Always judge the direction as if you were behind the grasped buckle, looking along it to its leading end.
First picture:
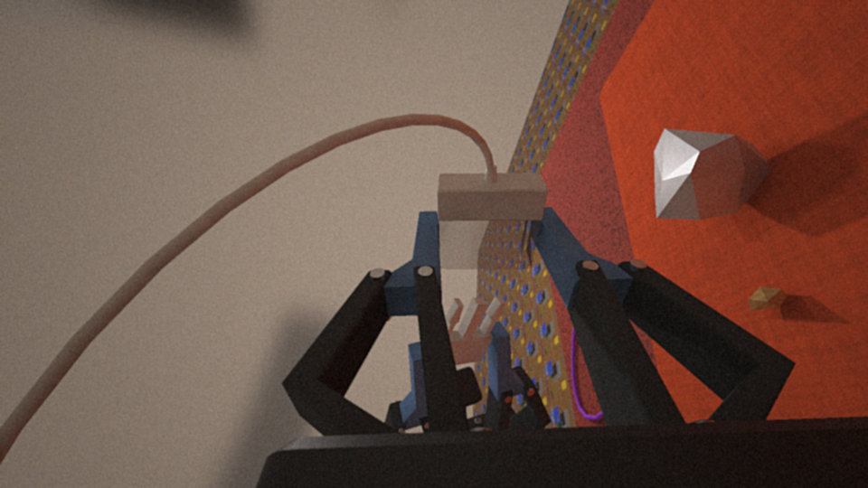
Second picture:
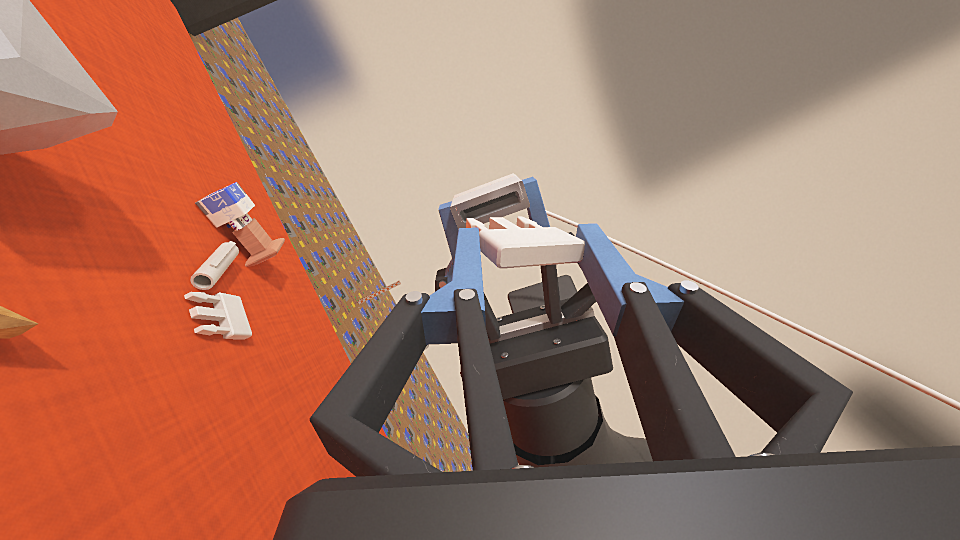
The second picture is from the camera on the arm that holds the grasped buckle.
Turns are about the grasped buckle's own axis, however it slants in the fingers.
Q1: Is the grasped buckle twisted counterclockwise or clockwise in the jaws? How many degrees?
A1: 5° clockwise
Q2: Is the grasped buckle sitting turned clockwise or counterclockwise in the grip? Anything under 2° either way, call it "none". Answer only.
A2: Clockwise
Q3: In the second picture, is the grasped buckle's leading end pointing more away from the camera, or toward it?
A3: Away
